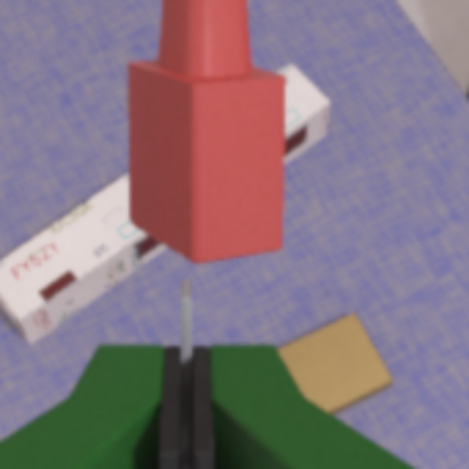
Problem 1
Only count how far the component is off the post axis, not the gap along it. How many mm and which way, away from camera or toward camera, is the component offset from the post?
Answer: 8 mm toward the camera.
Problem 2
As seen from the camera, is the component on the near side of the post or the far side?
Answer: near
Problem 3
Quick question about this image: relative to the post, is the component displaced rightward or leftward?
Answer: It's displaced rightward.
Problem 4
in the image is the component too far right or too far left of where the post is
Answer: too far right
